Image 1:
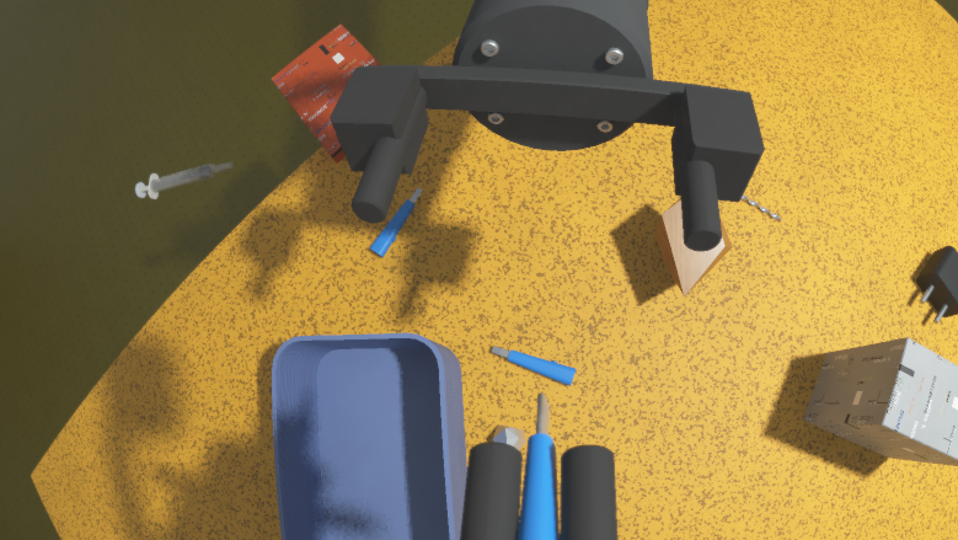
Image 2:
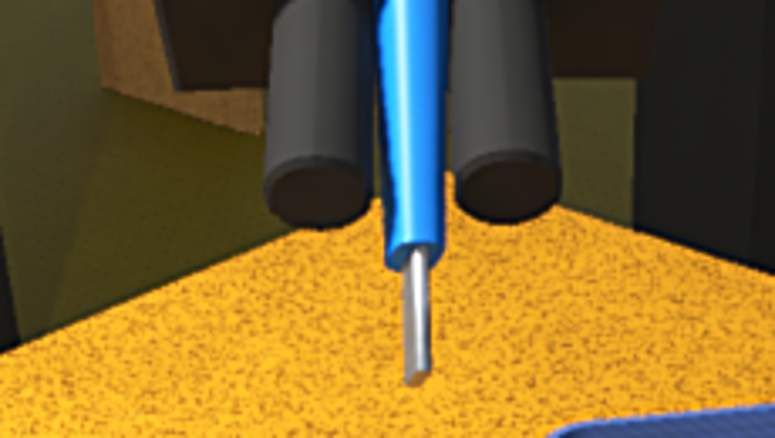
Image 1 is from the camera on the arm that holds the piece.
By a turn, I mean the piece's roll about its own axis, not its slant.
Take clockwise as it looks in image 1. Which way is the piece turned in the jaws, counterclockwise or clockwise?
counterclockwise
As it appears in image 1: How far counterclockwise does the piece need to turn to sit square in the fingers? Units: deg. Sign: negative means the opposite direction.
-16
